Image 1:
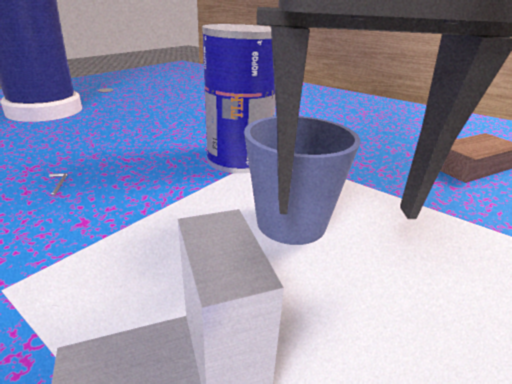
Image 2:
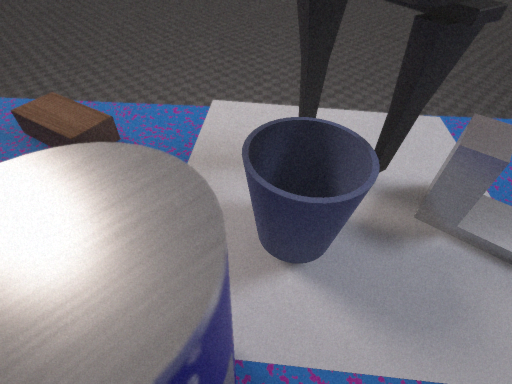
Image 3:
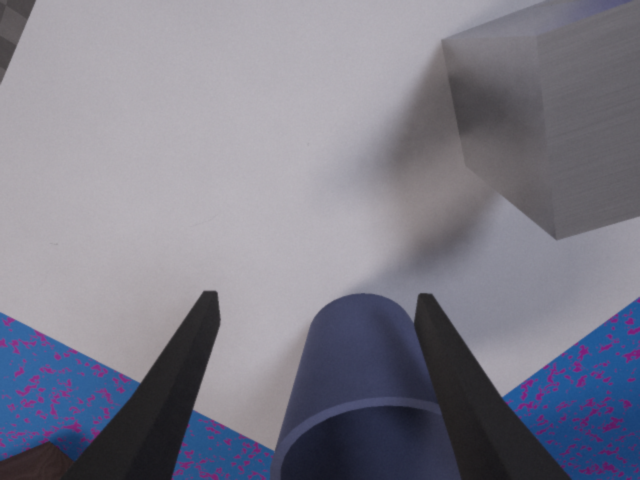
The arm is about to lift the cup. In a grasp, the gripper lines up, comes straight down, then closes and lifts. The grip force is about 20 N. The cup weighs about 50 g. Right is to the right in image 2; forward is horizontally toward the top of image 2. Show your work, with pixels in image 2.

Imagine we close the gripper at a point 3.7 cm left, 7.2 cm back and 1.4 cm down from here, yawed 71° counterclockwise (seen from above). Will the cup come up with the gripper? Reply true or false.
Open fingertips: (235, 247) and (344, 228)
Their height above the table: 3.0 cm
Way in: a finger hits the cup at (369, 176).
Answer: false
